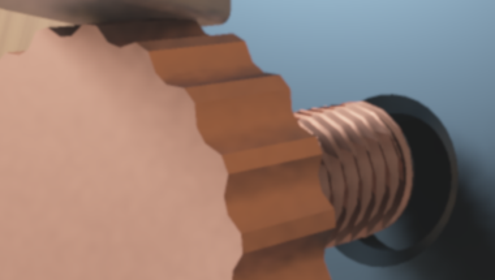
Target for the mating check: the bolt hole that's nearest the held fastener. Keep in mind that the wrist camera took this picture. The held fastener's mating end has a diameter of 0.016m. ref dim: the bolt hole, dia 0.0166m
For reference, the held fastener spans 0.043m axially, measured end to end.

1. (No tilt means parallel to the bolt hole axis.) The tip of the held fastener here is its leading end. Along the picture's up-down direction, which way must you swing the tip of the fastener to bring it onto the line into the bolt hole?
Downward
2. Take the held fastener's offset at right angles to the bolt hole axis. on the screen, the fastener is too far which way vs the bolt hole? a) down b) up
b
